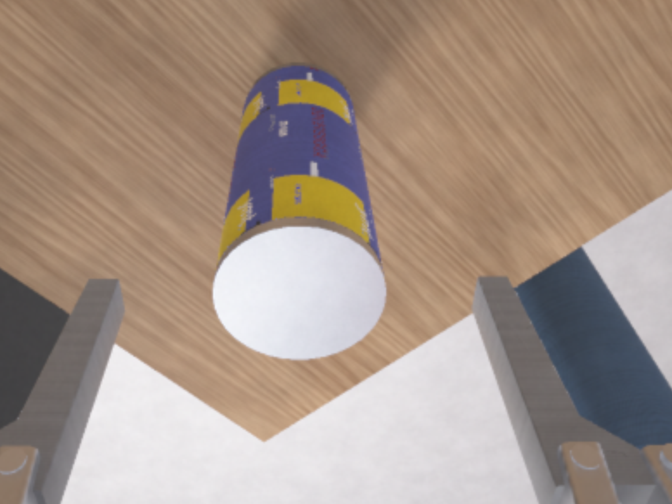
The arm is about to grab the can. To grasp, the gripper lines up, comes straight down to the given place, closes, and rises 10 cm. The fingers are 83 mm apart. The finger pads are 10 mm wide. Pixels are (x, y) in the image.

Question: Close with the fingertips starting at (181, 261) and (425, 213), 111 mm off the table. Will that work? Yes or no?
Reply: Yes
